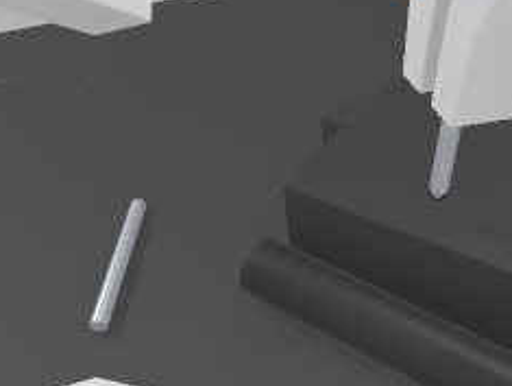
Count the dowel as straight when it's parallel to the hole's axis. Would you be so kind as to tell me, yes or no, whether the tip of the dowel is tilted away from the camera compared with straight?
No

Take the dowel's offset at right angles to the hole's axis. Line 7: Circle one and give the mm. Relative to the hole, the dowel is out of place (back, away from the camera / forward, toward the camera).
Forward, toward the camera, 9.4 mm

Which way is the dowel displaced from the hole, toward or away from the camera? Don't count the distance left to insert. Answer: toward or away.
toward

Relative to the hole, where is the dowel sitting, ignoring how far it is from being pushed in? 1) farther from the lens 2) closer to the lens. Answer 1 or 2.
2

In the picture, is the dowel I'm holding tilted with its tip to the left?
Yes
